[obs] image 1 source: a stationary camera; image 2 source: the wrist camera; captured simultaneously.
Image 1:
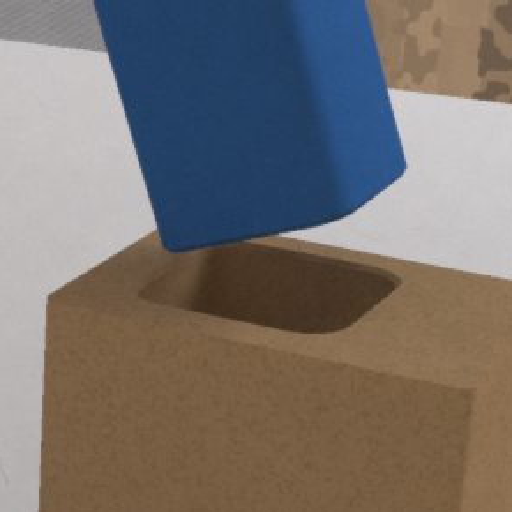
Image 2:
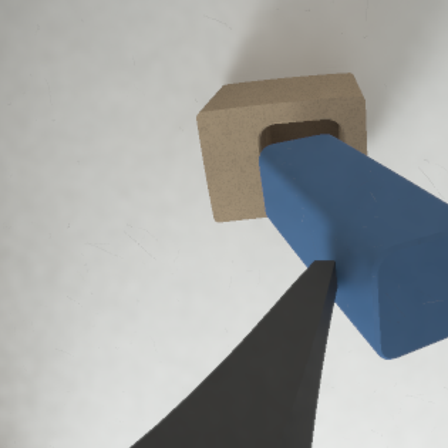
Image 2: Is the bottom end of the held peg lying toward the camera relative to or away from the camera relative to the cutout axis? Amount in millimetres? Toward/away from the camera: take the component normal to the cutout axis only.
4 mm away
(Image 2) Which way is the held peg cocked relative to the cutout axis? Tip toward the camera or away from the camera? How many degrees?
4° away
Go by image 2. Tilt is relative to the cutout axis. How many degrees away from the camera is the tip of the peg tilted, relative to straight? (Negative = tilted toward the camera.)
4°
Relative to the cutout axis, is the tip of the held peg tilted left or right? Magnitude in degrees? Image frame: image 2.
20° left
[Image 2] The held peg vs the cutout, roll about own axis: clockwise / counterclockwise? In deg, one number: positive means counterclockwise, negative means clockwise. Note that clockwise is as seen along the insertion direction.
0
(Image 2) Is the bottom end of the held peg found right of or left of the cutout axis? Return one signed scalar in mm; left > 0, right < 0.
1
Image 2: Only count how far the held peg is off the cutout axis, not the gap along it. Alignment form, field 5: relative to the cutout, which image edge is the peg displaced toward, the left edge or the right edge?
Left edge
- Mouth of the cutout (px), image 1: (268, 284)
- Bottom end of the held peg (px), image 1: (287, 212)
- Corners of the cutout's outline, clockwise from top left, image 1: (123, 294), (213, 236), (407, 274), (329, 337)
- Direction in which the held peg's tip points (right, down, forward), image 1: [0.28, 0.92, 0.26]
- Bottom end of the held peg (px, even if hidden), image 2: (300, 177)
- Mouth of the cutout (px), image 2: (303, 161)
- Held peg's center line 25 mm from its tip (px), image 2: (320, 194)
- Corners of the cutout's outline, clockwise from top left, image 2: (258, 126), (342, 118), (346, 195), (267, 202)
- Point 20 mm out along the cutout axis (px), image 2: (302, 175)
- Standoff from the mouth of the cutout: 13 mm
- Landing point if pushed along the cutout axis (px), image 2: (301, 168)
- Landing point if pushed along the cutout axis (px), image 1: (281, 280)
